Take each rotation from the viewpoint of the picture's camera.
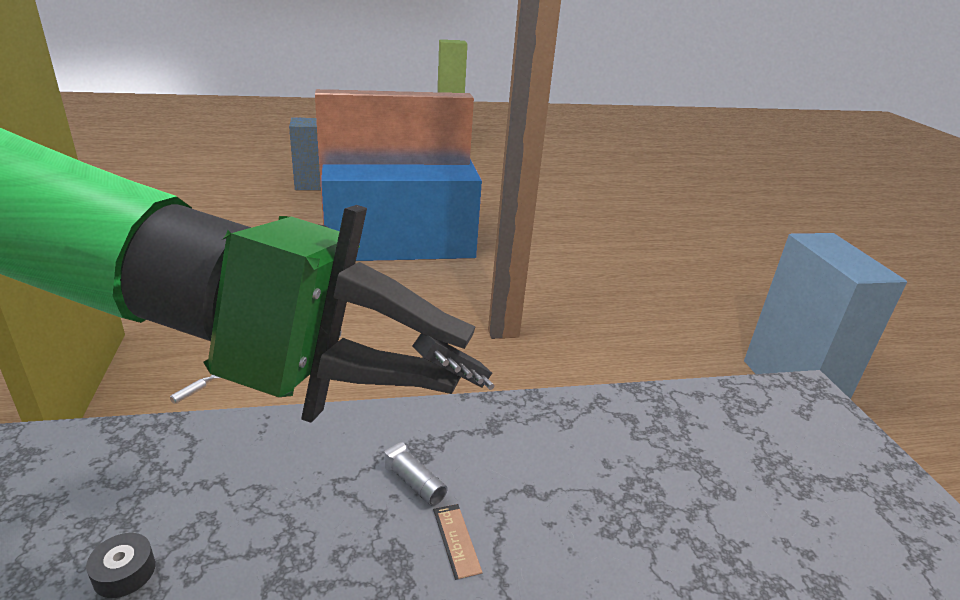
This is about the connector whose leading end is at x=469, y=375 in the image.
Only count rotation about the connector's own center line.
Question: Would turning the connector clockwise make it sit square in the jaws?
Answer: No
